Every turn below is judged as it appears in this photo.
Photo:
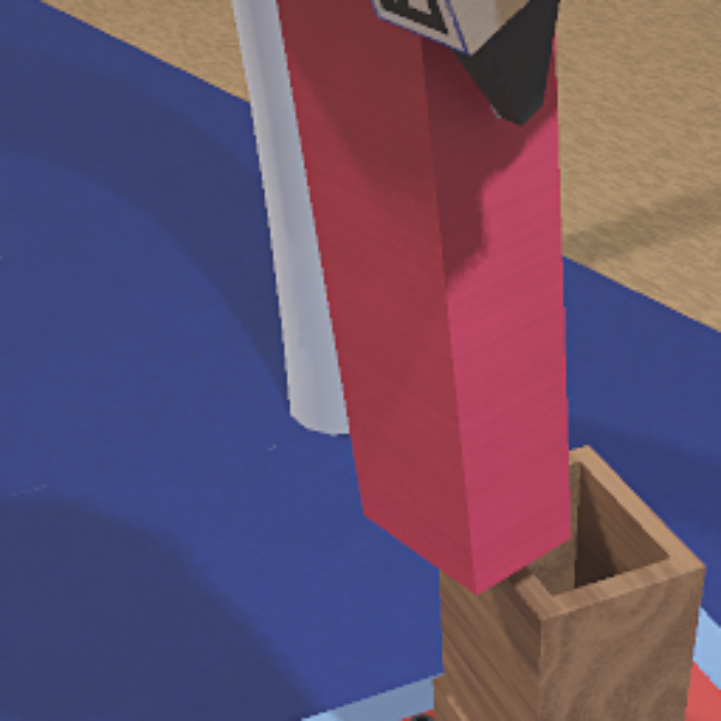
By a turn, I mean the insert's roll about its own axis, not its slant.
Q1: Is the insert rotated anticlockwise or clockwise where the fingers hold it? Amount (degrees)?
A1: 1.7° clockwise
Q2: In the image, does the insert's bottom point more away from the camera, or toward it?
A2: away
